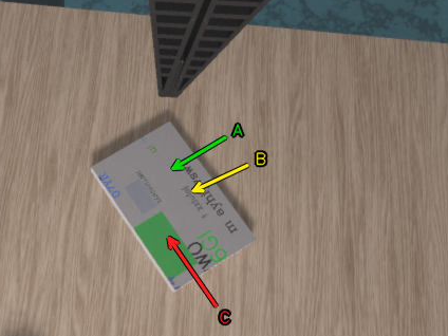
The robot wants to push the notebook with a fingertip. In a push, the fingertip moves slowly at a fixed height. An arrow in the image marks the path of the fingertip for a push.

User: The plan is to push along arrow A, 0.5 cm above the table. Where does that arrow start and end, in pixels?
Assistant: From [225, 137] to [173, 168]

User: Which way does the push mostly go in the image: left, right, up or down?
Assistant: left

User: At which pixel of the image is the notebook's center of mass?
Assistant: [171, 204]

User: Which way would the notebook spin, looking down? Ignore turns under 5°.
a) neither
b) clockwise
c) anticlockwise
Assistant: c
